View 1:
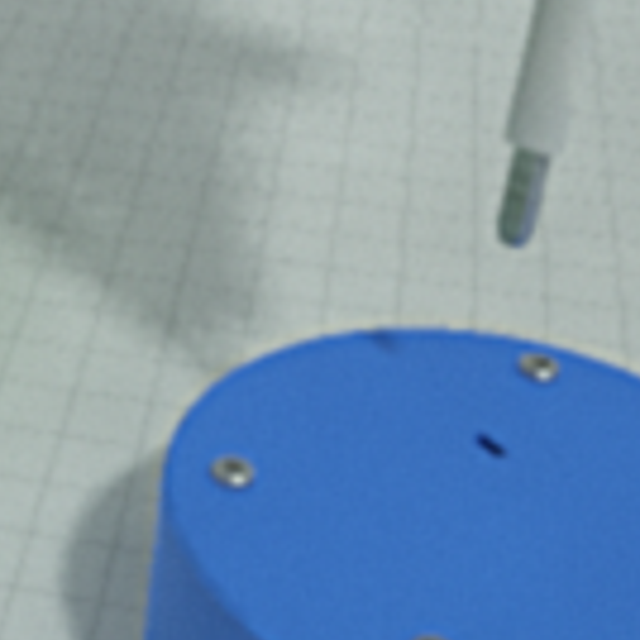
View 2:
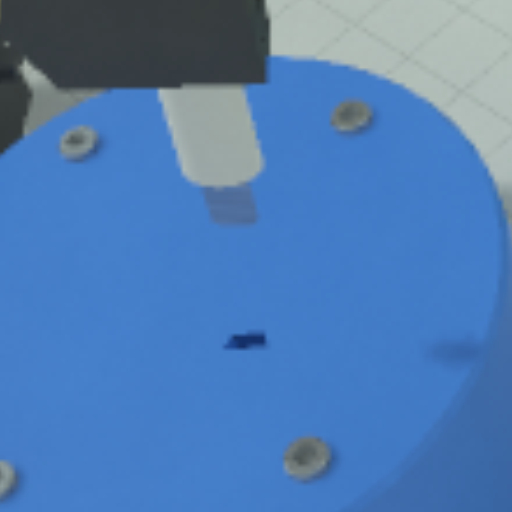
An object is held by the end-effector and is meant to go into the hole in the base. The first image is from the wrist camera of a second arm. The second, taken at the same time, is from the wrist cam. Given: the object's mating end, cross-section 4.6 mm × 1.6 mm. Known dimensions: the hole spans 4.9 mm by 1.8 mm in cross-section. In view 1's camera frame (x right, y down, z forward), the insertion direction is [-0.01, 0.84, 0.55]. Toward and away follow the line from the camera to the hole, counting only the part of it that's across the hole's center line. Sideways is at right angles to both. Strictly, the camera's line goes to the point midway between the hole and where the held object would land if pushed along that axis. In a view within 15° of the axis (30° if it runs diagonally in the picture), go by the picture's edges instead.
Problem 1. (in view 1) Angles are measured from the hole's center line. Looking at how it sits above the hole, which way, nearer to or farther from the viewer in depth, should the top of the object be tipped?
Toward the viewer
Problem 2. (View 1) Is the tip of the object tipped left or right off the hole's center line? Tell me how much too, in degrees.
left, 1 deg
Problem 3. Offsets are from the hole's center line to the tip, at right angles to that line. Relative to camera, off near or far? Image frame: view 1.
Far
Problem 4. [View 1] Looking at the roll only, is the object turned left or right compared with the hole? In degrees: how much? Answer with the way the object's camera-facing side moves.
Can't tell exactly from this view: somewhere between 26 deg left and 7 deg right. I'd look again from closer, or from another side.
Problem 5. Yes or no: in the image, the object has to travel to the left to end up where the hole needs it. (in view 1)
No
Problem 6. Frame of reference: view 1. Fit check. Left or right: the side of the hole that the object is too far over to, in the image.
Left
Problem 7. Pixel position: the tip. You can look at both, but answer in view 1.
(508,245)
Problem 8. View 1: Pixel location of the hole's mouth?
(489,445)
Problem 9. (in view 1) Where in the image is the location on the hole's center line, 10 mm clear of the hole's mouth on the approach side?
(505,373)
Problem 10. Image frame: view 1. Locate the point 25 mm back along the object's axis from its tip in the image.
(560,22)
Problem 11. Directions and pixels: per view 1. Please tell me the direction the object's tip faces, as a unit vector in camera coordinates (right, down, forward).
[-0.12, 0.94, 0.32]
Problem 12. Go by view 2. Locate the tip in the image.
(238,221)
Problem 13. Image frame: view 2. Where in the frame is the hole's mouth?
(246,341)
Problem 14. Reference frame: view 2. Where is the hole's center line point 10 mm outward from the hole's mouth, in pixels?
(220,283)
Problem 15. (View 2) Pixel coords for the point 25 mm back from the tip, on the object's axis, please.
(201,92)
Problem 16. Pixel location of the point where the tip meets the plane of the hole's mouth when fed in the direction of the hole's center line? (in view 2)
(297,359)
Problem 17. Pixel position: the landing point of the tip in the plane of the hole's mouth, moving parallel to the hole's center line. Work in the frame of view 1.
(472,411)
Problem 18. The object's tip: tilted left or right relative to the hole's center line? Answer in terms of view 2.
left
